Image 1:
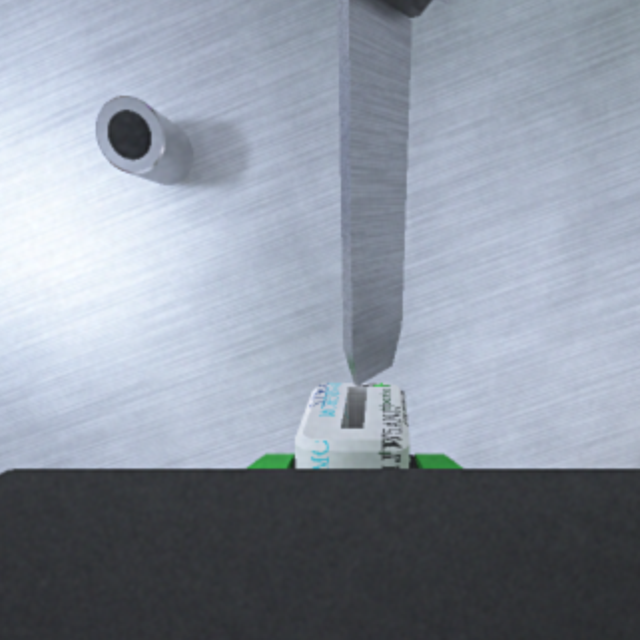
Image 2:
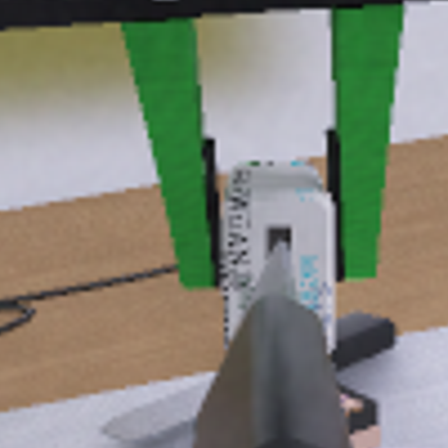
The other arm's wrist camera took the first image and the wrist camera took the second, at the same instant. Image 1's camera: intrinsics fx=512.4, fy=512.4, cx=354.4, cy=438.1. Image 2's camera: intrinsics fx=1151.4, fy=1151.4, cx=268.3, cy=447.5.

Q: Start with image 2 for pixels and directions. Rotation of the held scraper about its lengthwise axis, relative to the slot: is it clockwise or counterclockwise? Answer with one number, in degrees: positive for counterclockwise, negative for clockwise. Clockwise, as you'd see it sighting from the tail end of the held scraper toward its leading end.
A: -27
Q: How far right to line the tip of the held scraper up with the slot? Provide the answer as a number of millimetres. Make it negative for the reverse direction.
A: 4.2
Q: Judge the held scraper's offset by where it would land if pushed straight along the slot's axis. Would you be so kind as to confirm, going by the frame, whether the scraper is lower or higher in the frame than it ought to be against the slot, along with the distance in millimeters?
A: Higher, 2.2 mm
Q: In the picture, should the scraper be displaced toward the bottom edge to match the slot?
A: Yes
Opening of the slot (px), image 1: (355, 405)
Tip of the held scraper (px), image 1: (374, 375)
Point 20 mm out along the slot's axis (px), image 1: (354, 313)
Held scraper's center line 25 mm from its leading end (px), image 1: (375, 247)
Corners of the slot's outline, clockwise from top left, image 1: (348, 386), (367, 387), (363, 428), (340, 428)
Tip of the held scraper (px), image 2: (258, 284)
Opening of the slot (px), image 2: (278, 287)
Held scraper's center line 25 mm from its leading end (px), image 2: (258, 314)
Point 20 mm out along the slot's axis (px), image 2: (281, 309)
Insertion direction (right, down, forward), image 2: [-0.01, -0.34, 0.94]
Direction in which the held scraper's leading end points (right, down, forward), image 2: [-0.01, -0.34, 0.94]
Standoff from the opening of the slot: 7.8 mm
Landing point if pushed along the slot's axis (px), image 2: (258, 276)
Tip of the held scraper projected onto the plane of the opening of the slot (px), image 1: (374, 409)
